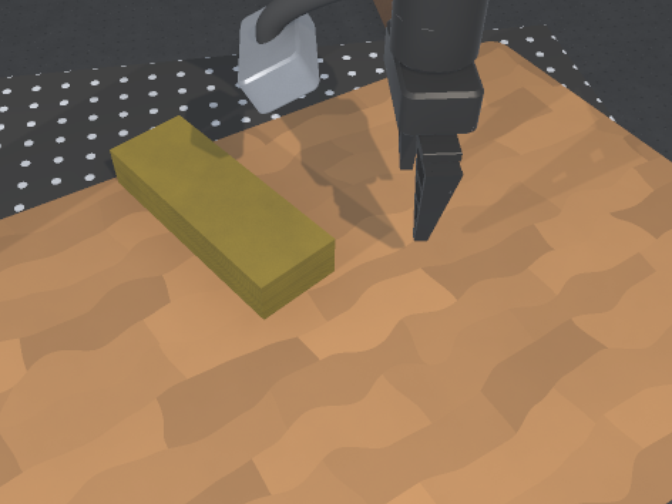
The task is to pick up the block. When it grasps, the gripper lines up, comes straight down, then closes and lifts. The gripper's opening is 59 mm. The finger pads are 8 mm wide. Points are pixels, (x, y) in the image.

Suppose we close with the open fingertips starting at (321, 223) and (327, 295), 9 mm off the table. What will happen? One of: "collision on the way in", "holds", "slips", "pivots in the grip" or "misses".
slips
